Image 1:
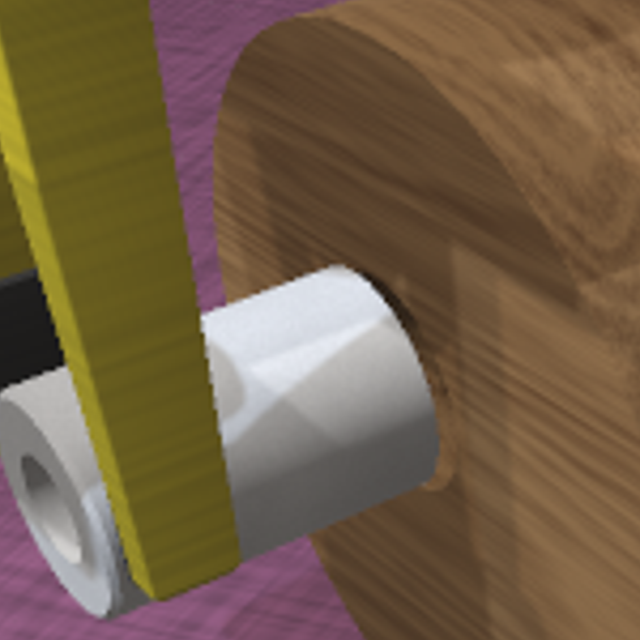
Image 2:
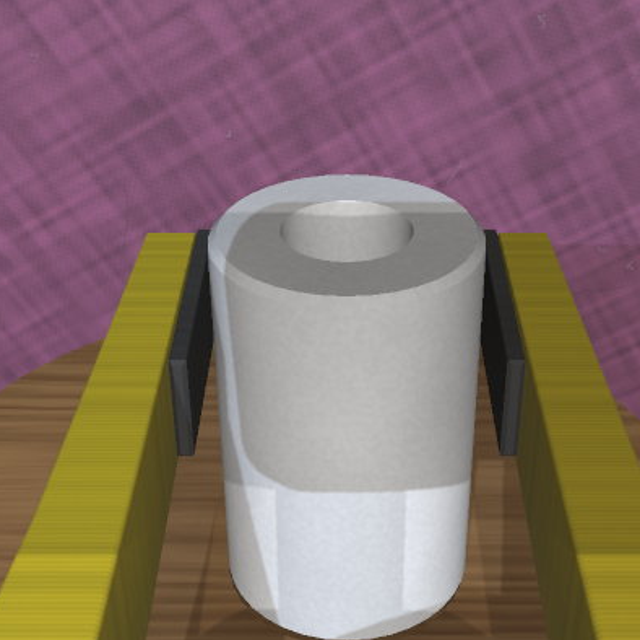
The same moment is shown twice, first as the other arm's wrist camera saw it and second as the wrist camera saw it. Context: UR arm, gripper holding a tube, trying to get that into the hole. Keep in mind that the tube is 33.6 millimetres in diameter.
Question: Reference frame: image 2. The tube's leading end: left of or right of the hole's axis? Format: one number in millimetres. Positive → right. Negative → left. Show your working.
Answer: Tip at (347,551), hole at (346,557)
Gap along the axis ≈ 2.7 mm
Pushed straight in, it lands at (347,565)
Its miss has a component of 0.8 px right
Scale that way ≈ 6.93 px/mm
Offset = 0.8 / 6.93 = 0.1 mm
Final answer: +0.1

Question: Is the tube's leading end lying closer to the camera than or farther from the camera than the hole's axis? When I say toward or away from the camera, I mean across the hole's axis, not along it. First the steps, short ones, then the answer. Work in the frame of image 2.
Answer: Image 2: tip at (347,551), hole at (346,557)
Image 1: tip at (375,378), hole at (393,382)
Let g be the gap along the axis, d the offset away from image 2's camera, and s the offset to the right in image 2
s ≈ 0.1 mm
In image 2 it looks 0.8 mm out along the axis: 0.72 g + 0.69 d = 0.8
In image 1 it looks -1.5 mm across the axis (down is positive): 0.86 d - 0.52 s = -1.5
Solving: g = 2.7 mm, d = -1.7 mm
Final answer: Closer
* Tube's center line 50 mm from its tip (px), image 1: (60,505)
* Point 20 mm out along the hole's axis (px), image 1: (273,428)
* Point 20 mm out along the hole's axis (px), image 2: (346,448)
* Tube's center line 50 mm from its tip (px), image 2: (346,239)
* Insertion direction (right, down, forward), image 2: [0.00, 0.85, 0.52]
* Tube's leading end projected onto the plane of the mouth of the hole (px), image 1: (391,371)

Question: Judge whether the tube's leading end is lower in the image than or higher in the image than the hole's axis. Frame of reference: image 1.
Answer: Higher
